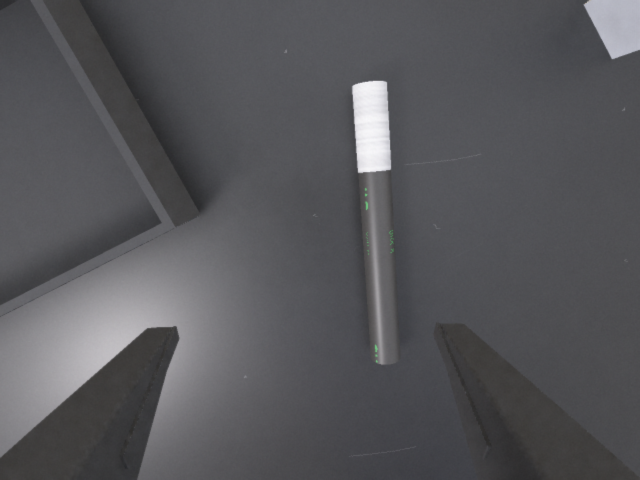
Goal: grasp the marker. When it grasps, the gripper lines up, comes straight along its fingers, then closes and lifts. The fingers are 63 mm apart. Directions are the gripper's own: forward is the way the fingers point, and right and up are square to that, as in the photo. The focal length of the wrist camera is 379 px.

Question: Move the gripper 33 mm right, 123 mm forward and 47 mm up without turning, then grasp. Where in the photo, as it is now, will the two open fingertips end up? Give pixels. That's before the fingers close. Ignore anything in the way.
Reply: (308, 60) and (443, 62)

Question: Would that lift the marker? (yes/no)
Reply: no
